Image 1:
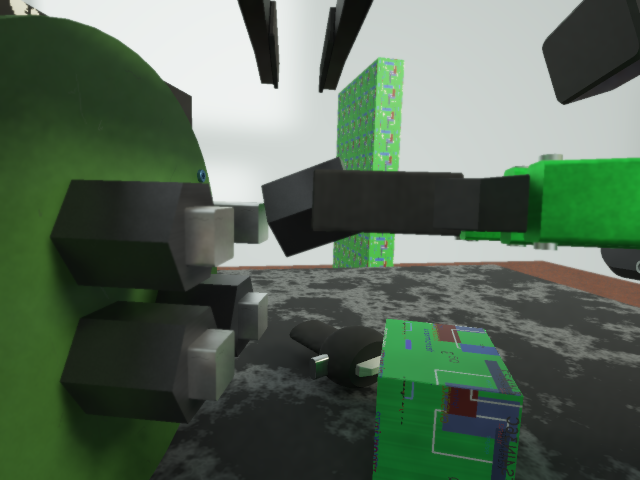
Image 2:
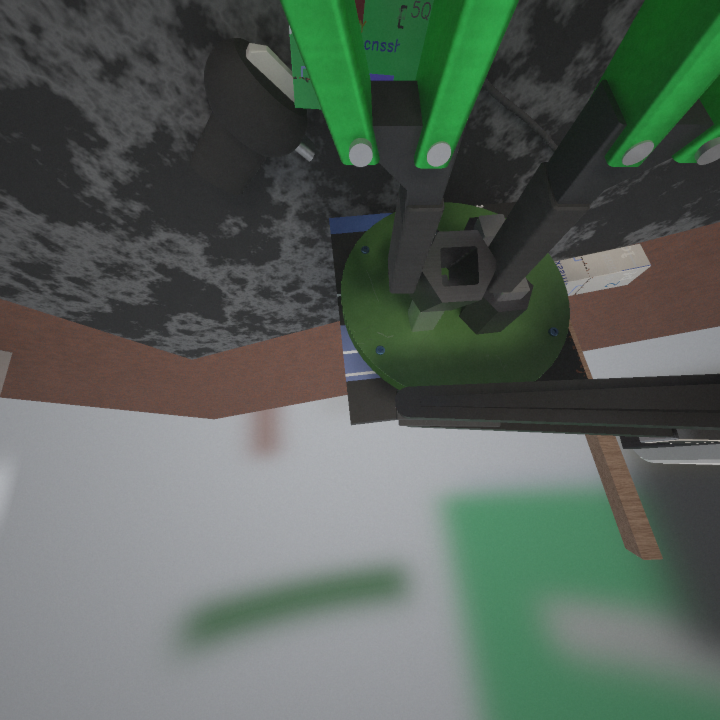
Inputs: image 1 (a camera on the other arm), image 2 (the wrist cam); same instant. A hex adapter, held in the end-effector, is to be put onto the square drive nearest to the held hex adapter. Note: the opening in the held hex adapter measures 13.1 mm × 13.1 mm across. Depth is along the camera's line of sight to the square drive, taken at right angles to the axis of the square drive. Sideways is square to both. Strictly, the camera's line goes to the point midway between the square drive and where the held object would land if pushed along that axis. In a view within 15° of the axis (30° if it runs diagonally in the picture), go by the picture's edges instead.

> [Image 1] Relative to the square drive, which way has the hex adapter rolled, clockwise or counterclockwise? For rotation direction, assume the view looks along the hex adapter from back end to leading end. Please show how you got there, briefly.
Across its leading end, its midline runs from (266, 186) to (290, 254)
Matched to the square drive, that would run from (266, 186) to (291, 254)
So it's rolled about 2° clockwise
Answer: Clockwise

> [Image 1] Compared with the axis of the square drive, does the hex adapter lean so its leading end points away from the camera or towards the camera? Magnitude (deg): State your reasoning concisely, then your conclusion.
If it were straight, the hex adapter would be seen about 78° from end-on
It's seen about 75° from end-on
Its back end leans 78 - 75 = 3° towards the camera, so its leading end points away from the camera
Answer: Away, 3 degrees

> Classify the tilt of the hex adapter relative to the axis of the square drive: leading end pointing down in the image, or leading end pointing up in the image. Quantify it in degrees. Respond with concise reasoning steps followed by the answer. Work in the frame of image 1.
Leading end at (278, 220)
10 mm back along its center line: (306, 210)
If it were straight, that would be at (308, 221)
The difference has a component of 10.9 px up in the image
At about 3.06 px/mm, that's 10.9 / 3.06 = 3.6 mm
Its back end leans asin(3.6 / 10) = 21° that way, so its leading end points down in the image
Answer: Down, 21 degrees

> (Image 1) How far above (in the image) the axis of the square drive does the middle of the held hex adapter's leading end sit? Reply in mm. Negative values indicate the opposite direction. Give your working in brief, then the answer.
Leading end at (278, 220), square drive at (263, 222)
Gap along the axis ≈ 4.5 mm
Pushed straight on, it lands at (265, 220)
Its miss has a component of 2.6 px up in the image
Scale that way ≈ 3.04 px/mm
Offset = 2.6 / 3.04 = 0.9 mm
Answer: 0.9

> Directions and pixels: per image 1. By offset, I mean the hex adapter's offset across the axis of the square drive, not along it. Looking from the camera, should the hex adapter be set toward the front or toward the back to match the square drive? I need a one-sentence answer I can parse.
It should be set toward the front.

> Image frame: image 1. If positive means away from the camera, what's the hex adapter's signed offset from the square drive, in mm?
+2.1 mm

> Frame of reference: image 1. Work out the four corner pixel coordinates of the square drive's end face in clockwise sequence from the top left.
(258, 203), (268, 202), (268, 239), (258, 244)

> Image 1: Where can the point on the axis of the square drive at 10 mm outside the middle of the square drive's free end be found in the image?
(293, 223)

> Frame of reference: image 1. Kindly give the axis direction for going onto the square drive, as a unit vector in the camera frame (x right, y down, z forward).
[-0.99, -0.04, 0.10]

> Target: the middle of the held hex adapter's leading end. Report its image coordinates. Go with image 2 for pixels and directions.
(434, 283)

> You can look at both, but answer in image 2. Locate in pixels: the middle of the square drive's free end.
(436, 287)

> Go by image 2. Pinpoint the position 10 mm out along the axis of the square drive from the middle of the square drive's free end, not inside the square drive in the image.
(442, 274)

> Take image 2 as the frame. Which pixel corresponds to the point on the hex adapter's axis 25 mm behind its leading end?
(458, 267)

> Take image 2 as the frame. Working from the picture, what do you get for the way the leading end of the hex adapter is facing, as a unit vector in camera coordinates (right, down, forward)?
[-0.07, -0.04, 1.00]

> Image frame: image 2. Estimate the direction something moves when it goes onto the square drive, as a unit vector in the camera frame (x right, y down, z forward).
[0.00, 0.32, 0.95]

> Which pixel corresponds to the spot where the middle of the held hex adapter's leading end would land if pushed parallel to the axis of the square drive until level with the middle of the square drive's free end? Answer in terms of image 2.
(431, 289)

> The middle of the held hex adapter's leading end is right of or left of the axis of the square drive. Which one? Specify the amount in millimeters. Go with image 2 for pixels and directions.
Left, 1.5 mm

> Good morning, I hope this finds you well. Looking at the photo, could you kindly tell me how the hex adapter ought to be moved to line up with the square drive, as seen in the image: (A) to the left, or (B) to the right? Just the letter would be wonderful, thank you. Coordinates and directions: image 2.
B
